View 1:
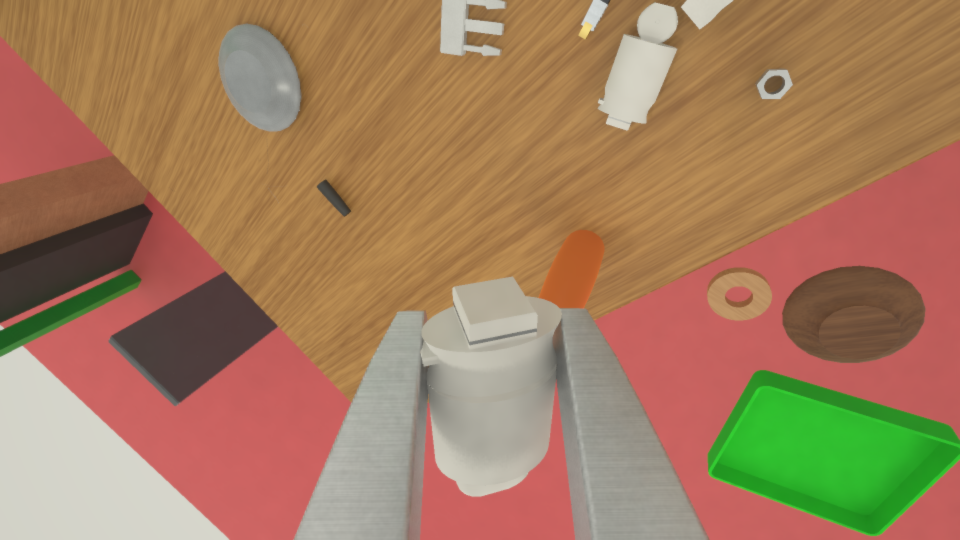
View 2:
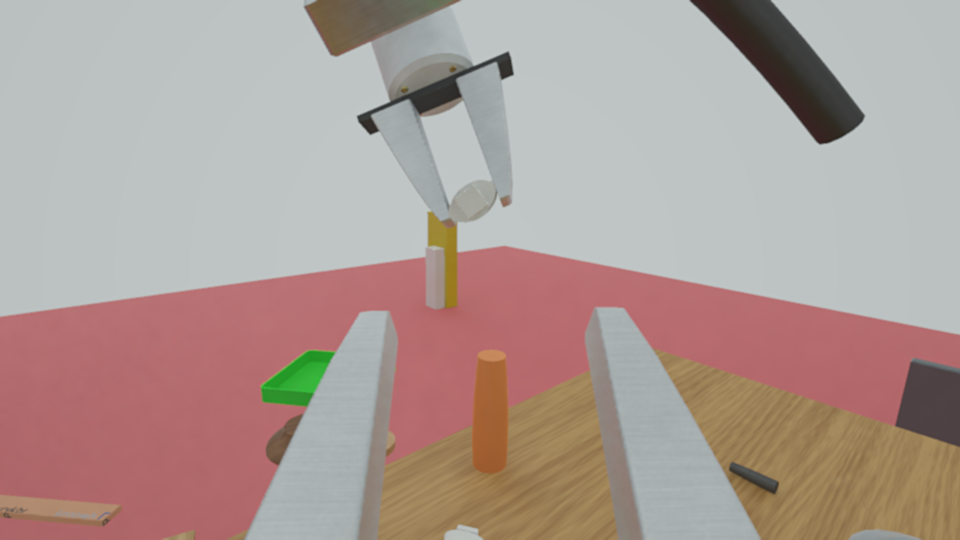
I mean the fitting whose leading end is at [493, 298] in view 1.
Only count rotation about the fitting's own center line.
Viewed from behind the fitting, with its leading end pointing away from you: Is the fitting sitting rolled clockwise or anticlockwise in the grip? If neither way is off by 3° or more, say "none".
Clockwise
